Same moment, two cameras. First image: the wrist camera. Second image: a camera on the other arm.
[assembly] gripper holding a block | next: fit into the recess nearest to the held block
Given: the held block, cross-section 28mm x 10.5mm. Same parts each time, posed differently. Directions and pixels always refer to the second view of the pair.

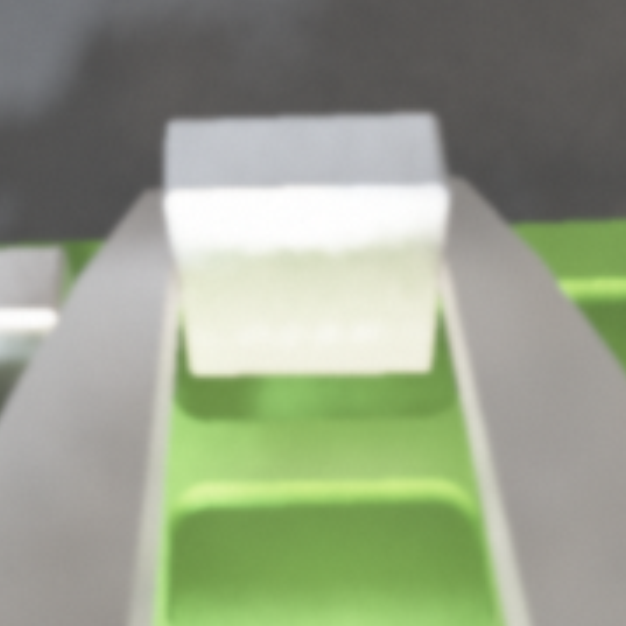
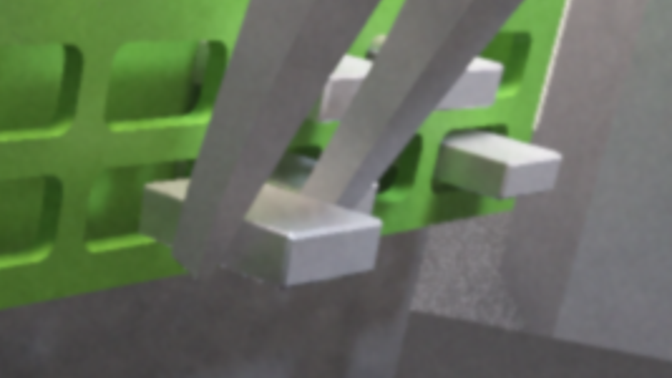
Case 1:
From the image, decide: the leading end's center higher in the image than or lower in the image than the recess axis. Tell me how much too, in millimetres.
Higher, 3 mm

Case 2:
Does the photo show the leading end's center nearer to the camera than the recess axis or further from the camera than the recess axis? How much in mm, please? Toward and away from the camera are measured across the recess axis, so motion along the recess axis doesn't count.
Nearer, 1 mm

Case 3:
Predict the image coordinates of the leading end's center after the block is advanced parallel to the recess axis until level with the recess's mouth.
[150, 188]

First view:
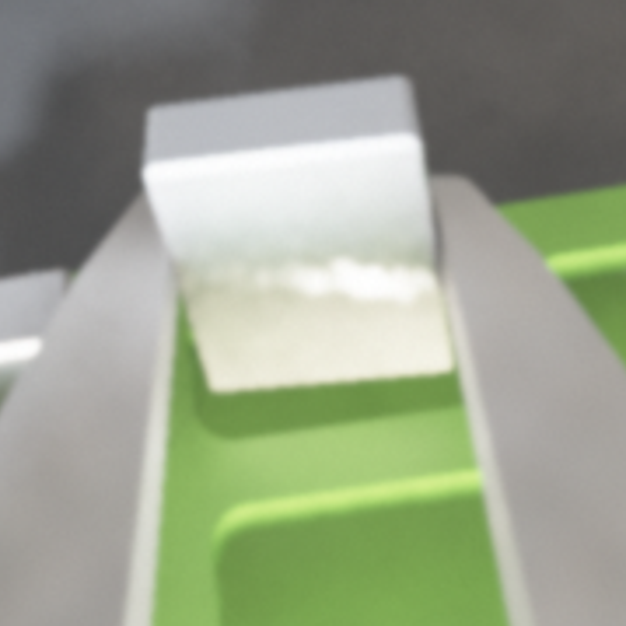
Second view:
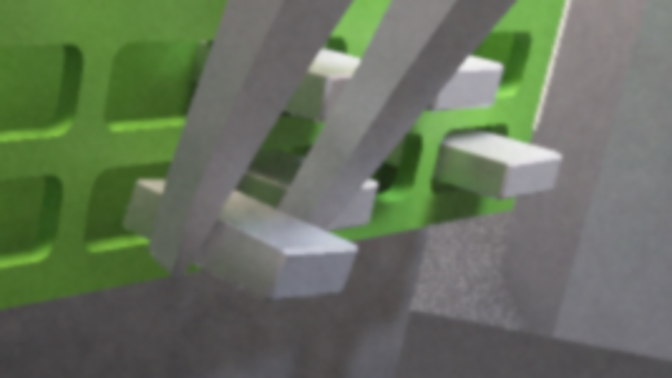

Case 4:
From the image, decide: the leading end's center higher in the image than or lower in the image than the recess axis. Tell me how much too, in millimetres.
Higher, 2 mm

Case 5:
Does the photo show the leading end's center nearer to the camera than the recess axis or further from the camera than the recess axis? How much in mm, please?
0 mm

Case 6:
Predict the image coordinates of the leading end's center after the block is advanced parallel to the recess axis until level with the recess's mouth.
[151, 195]

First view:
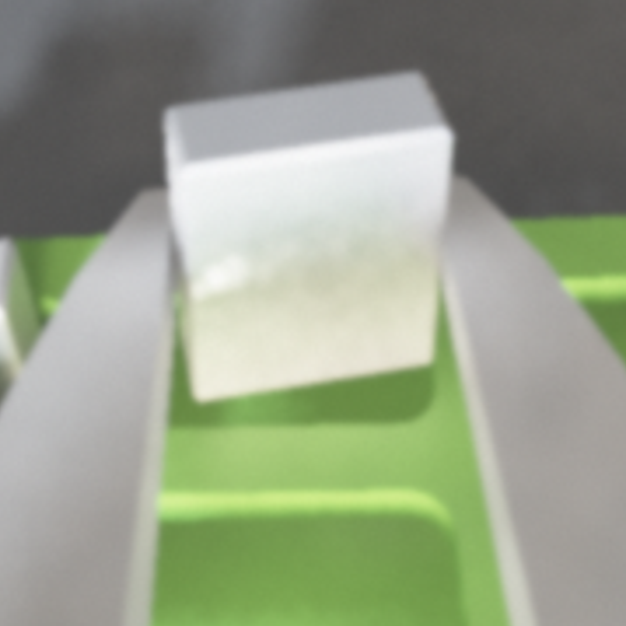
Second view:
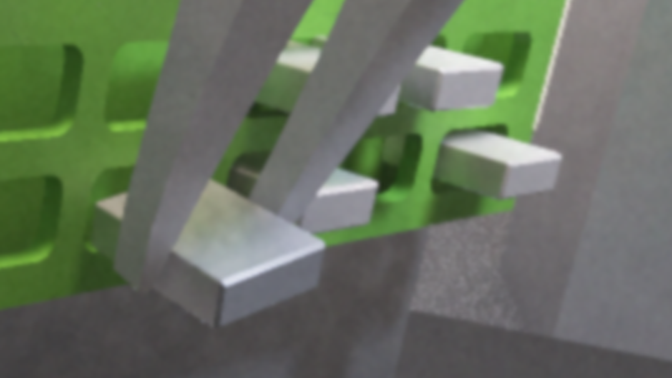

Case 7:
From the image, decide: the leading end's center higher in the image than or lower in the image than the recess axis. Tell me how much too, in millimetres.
Lower, 1 mm

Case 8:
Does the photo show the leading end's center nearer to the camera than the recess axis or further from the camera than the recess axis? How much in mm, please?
Nearer, 3 mm

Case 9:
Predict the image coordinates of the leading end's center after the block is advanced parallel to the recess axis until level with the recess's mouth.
[136, 204]

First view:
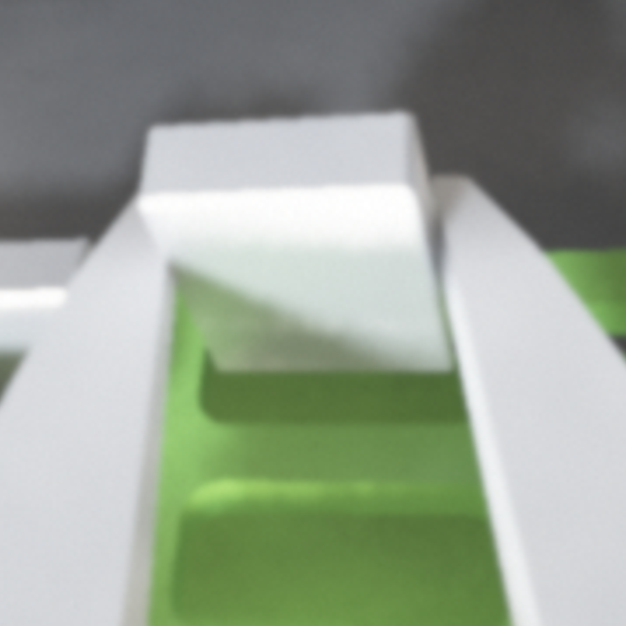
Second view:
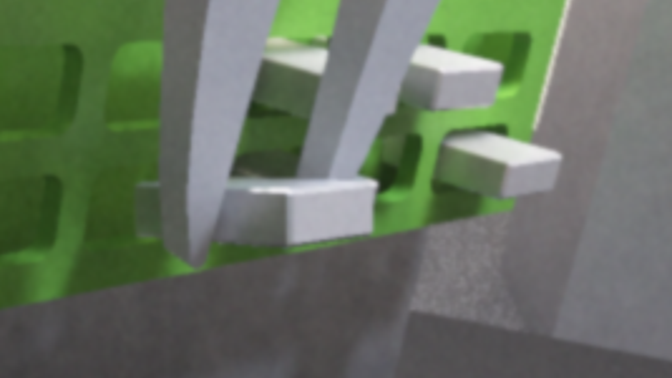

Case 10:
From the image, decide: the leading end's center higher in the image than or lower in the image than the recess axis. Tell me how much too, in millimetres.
Higher, 2 mm

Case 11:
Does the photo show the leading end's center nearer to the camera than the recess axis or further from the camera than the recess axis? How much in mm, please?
Nearer, 1 mm

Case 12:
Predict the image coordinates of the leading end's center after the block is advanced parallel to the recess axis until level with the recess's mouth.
[148, 193]

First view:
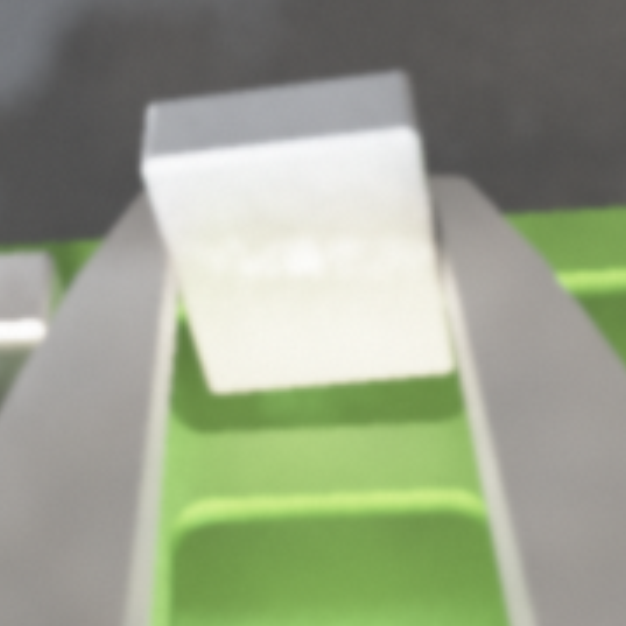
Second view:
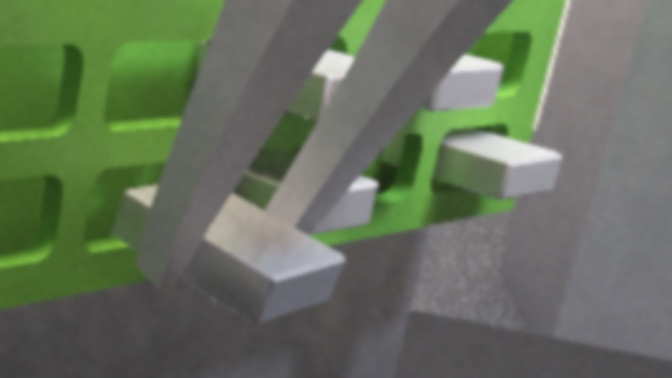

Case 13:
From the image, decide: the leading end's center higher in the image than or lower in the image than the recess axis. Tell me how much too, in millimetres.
Higher, 1 mm

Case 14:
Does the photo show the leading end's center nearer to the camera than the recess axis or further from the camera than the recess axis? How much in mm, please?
Nearer, 2 mm

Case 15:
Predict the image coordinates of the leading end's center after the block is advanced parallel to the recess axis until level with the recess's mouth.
[142, 198]
